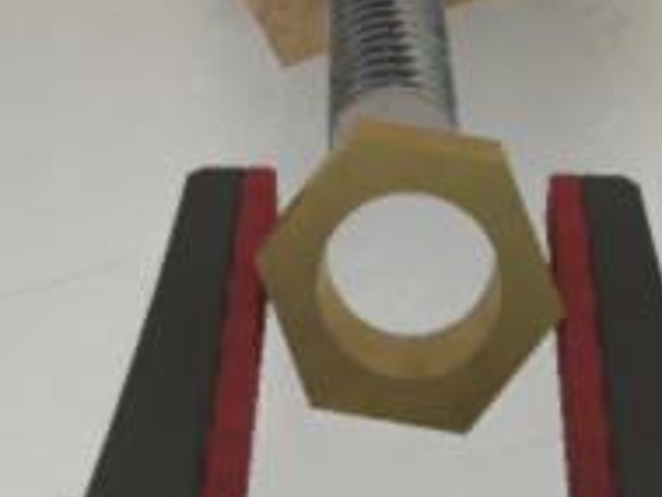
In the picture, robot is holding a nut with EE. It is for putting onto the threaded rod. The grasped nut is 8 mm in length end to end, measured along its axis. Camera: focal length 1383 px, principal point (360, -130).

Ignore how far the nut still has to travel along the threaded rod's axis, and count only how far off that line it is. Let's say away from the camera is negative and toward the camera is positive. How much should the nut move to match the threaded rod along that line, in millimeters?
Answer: -1 mm

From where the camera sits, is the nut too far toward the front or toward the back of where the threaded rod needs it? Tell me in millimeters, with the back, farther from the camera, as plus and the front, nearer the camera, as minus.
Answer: -1 mm

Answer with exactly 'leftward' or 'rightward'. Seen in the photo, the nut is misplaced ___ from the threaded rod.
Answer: rightward

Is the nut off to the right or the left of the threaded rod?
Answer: It's off to the right.

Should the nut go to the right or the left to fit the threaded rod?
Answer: It should go to the left.

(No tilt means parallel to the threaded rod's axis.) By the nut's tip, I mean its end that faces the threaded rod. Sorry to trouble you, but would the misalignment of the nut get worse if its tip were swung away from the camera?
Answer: Yes

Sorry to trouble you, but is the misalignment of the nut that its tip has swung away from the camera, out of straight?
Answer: Yes
